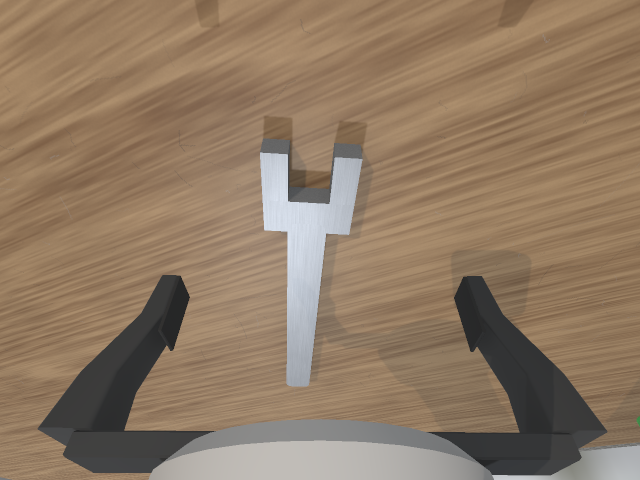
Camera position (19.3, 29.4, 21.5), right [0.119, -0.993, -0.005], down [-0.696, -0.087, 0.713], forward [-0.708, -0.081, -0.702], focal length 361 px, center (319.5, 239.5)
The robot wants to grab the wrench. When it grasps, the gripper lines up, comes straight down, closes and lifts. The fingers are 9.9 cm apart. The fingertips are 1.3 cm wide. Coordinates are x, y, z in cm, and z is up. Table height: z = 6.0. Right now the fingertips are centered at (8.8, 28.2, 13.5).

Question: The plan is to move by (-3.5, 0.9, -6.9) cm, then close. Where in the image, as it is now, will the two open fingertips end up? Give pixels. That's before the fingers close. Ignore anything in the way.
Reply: (210, 223) and (385, 224)

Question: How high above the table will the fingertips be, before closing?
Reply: 0.6 cm

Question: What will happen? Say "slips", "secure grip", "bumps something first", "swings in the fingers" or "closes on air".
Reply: swings in the fingers

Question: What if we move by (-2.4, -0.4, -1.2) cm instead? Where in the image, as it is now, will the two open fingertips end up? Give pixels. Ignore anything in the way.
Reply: (211, 297) and (439, 298)

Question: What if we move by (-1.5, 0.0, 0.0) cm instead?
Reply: (191, 309) and (443, 310)
